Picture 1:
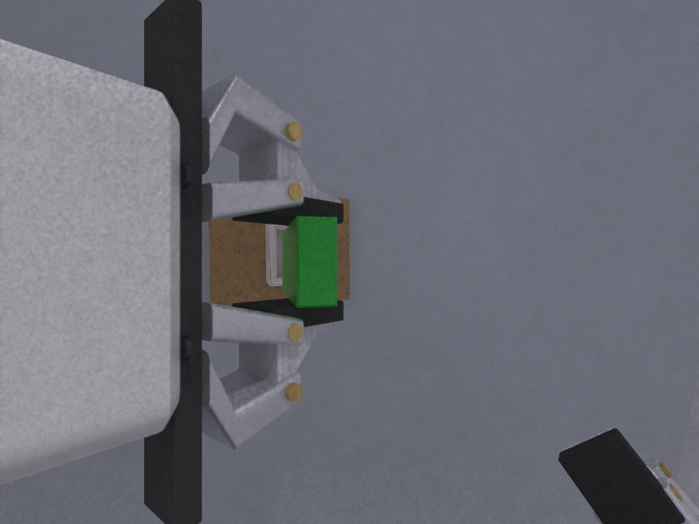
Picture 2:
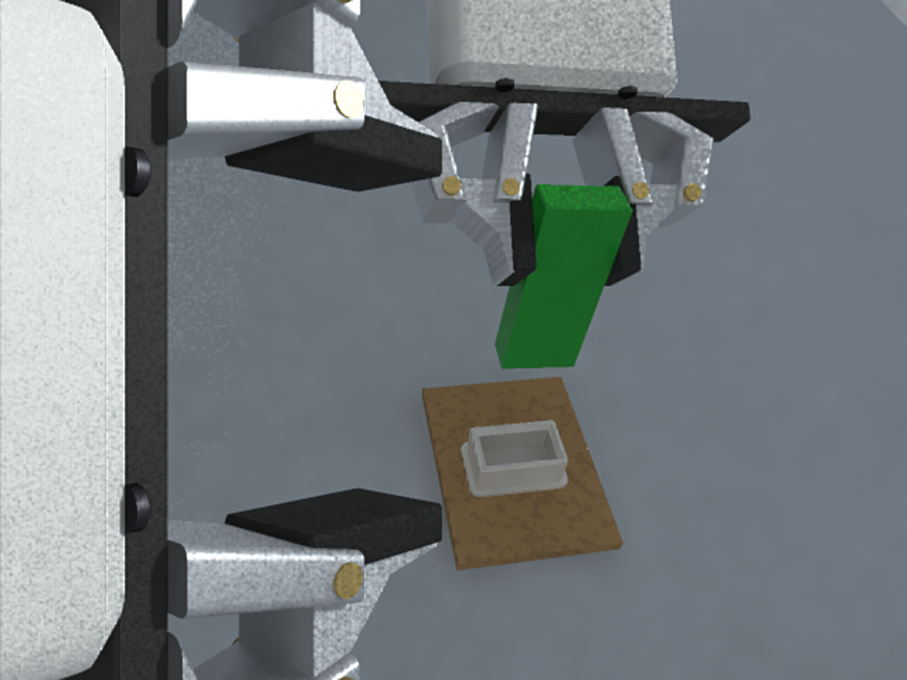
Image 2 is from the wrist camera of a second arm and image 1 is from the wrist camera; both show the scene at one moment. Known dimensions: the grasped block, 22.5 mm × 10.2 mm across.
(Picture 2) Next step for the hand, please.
Tilt the grasped block's back end 3.2 degrees left, pivoting on its tip. Shift the grasped block 1.8 mm right. Then guide it straight in.
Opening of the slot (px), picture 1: (289, 253)
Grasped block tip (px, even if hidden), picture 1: (295, 261)
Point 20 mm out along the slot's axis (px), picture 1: (293, 255)
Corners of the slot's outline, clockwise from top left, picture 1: (276, 229), (301, 229), (302, 278), (277, 278)
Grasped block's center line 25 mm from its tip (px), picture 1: (302, 261)
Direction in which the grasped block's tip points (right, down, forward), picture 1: [-0.23, 0.00, 0.97]
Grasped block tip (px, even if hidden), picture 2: (533, 356)
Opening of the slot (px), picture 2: (518, 444)
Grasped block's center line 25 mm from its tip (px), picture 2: (553, 295)
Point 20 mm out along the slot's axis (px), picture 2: (527, 407)
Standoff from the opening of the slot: 42.8 mm
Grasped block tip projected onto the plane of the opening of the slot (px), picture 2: (513, 442)
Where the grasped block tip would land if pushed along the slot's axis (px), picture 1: (287, 256)
